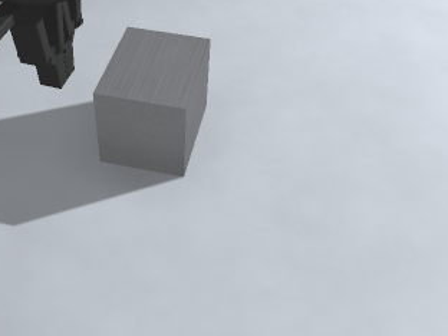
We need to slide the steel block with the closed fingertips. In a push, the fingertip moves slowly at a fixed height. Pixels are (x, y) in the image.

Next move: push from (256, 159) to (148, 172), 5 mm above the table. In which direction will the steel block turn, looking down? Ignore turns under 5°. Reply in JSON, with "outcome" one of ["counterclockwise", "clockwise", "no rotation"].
{"outcome": "clockwise"}
